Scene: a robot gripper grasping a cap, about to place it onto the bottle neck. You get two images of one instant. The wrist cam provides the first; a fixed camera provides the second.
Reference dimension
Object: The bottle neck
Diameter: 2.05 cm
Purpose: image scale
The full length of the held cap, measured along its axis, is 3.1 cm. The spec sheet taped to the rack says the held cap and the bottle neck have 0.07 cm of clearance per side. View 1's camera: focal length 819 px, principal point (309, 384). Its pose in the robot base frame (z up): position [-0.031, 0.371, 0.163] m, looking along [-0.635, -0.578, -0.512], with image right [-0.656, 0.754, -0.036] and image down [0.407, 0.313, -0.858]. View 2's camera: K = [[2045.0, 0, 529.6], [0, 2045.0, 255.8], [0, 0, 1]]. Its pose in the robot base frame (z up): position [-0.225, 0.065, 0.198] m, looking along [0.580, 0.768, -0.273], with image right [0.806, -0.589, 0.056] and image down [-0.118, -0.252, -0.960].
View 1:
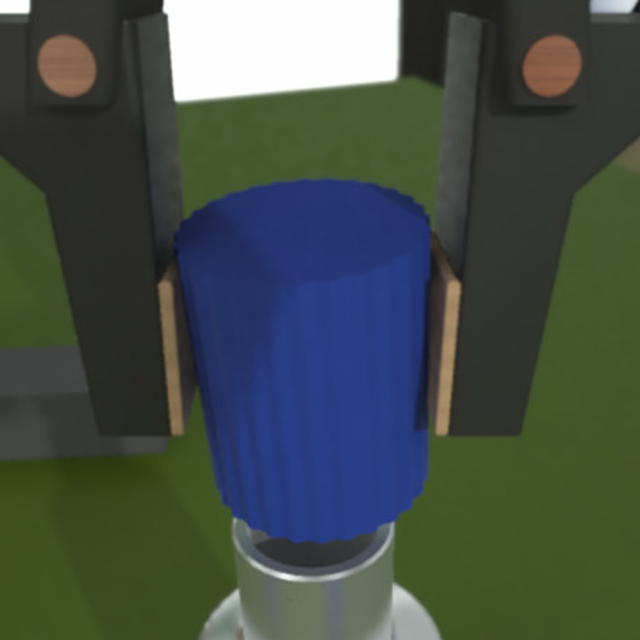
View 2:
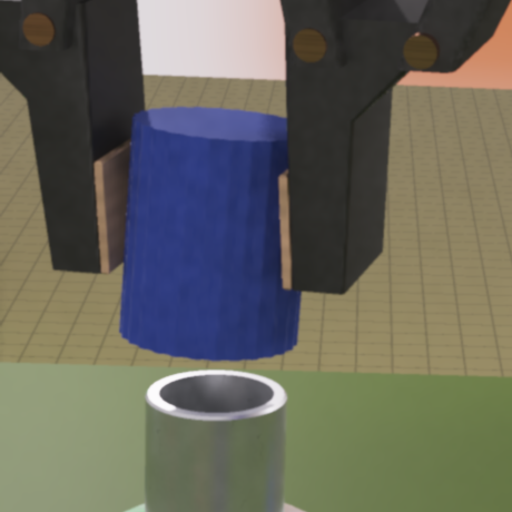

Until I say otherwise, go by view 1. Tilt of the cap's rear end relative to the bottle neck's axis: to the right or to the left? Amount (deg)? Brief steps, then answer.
Bottom at (321, 466)
30 mm back along its center line: (301, 237)
If it were straight, that would be at (312, 230)
The difference has a component of 11.3 px to the left
At about 9.85 px/mm, that's 11.3 / 9.85 = 1.1 mm
Its rear end leans asin(1.1 / 30) = 2° that way, so its bottom points to the right
Answer: Left, 2°
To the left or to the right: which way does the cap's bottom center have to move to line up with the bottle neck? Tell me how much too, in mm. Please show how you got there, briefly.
Bottom at (321, 466), bottle neck at (312, 521)
Gap along the axis ≈ 8.6 mm
Pushed straight on, it lands at (323, 521)
Its miss has a component of 10.5 px to the right
Scale that way ≈ 7.9 px/mm
Offset = 10.5 / 7.9 = 1.3 mm
Answer: Left, 1.3 mm
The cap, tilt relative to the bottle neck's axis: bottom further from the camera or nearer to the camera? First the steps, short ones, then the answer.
Bottom at (321, 466)
30 mm back along its center line: (301, 237)
If it were straight, that would be at (312, 230)
The difference has a component of 6.4 px nearer to the camera
At about 3.49 px/mm, that's 6.4 / 3.49 = 1.8 mm
Its rear end leans asin(1.8 / 30) = 3° that way, so its bottom points further from the camera
Answer: Further
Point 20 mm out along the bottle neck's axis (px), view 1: (306, 385)
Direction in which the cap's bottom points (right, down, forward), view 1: [0.07, 0.82, 0.56]
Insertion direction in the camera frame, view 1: [0.04, 0.86, 0.51]
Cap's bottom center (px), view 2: (209, 335)
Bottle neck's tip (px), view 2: (216, 392)
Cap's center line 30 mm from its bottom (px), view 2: (223, 132)
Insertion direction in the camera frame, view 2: [-0.06, 0.96, 0.27]
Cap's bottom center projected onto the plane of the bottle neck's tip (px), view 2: (208, 391)
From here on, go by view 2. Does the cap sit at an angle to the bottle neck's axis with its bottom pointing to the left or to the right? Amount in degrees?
Left, 3°
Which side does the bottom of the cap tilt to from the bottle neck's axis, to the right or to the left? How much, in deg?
Left, 3°
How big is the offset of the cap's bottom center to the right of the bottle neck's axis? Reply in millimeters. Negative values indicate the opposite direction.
-1.2
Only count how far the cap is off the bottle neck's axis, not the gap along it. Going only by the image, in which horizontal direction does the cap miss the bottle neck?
Leftward
